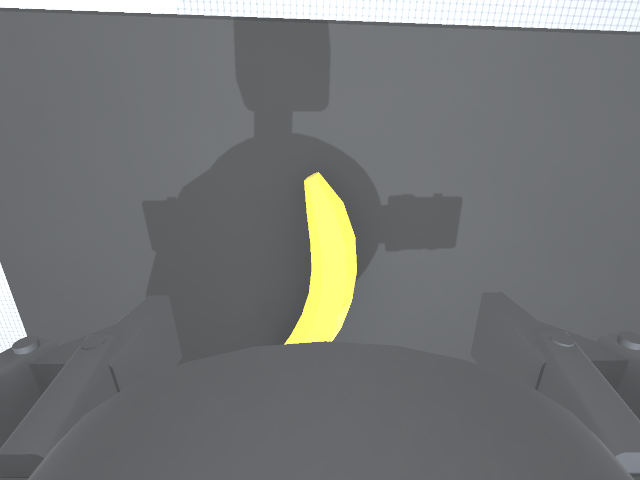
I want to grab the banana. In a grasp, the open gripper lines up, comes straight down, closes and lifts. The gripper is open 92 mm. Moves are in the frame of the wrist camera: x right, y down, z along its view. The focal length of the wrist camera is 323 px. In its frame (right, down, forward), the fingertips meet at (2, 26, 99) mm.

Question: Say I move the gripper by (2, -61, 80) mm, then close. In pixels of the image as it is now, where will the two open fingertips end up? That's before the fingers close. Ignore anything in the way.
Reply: (243, 179) and (409, 177)

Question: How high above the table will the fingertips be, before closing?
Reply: 11 mm

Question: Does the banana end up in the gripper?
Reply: No
